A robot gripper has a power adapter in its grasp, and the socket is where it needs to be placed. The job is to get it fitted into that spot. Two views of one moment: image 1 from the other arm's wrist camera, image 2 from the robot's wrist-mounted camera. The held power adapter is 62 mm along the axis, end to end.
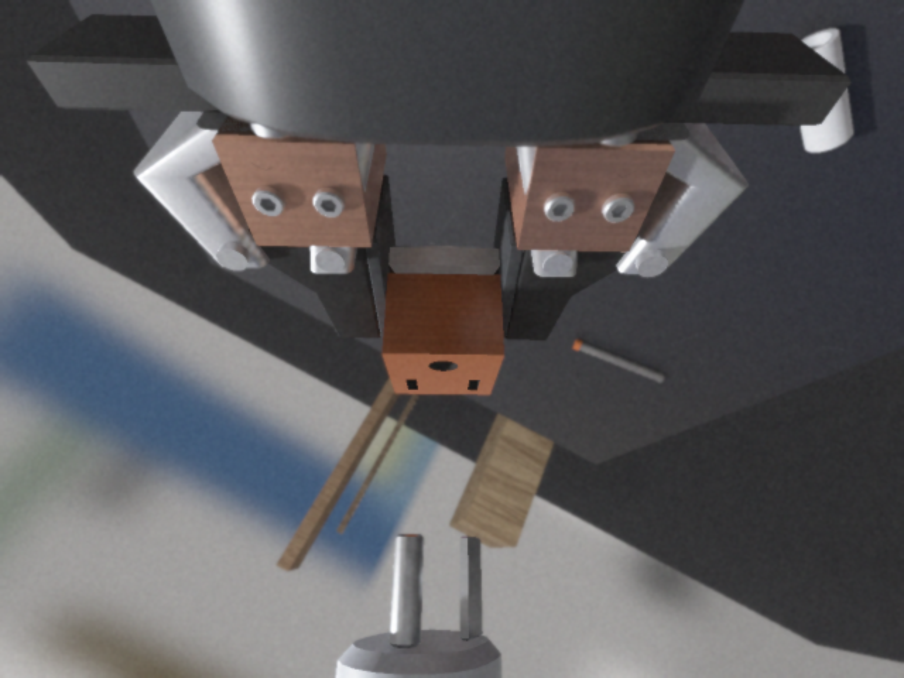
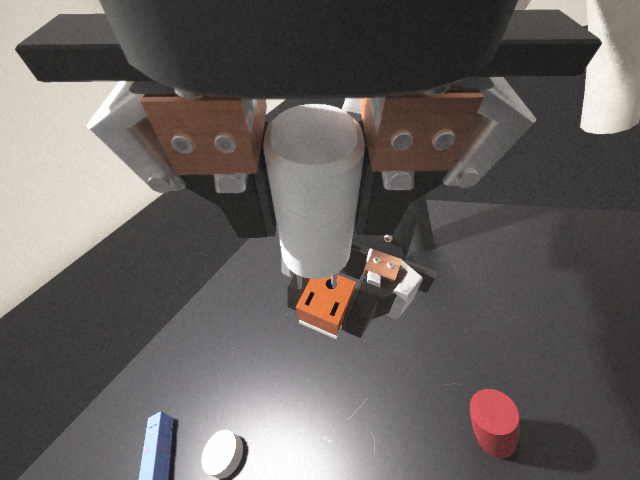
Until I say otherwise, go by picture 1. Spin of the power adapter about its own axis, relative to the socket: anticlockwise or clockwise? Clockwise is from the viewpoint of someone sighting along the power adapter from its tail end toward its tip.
Anticlockwise

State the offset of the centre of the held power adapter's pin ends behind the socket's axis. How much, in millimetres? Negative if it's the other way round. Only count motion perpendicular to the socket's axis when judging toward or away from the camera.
+3.6

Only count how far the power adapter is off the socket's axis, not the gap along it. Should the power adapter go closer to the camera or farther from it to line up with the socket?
Closer

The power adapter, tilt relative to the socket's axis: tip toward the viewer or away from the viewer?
Away

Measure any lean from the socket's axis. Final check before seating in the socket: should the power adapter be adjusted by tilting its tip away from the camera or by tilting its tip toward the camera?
It should be adjusted by tilting its tip 3° toward the camera.

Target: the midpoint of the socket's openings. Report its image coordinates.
(443, 376)

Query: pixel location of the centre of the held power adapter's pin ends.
(426, 535)

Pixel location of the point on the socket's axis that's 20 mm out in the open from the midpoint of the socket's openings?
(441, 483)

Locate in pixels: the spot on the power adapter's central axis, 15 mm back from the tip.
(423, 638)

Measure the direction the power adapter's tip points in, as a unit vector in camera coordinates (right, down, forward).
[0.01, -0.89, 0.46]

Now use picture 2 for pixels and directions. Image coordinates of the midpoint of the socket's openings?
(326, 294)

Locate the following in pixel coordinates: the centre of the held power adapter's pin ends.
(316, 269)

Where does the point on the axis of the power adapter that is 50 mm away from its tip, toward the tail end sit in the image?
(314, 170)

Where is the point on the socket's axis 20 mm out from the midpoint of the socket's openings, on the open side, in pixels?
(326, 274)

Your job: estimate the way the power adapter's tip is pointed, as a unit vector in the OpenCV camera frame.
[0.00, 0.60, 0.80]

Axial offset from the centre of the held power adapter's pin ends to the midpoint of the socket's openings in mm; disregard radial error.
28.5 mm

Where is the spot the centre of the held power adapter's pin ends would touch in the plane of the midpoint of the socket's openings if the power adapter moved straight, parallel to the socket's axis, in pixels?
(318, 298)

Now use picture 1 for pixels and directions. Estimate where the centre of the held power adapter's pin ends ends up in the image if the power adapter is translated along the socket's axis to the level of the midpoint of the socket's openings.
(430, 382)
